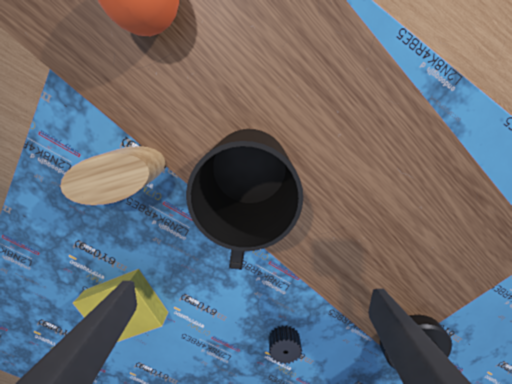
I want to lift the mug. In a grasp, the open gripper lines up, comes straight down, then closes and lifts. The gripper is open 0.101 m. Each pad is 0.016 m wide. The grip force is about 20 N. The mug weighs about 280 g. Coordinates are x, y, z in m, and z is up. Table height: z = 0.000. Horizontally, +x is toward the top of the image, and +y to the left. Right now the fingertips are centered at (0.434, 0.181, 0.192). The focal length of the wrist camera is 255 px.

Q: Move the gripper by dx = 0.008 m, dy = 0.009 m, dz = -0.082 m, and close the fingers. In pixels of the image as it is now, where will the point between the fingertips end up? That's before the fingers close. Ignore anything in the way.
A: (242, 208)

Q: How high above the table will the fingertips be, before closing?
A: 0.110 m

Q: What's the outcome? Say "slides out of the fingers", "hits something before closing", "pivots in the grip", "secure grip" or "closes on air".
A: closes on air
